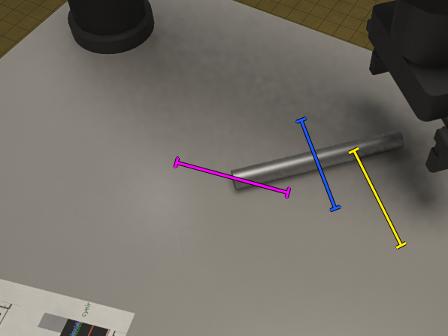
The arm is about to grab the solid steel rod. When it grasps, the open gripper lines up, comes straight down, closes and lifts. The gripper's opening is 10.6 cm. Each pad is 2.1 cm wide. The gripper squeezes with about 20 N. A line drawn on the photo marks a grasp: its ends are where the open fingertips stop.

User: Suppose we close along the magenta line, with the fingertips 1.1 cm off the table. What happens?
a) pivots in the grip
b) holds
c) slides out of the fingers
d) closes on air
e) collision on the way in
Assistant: c
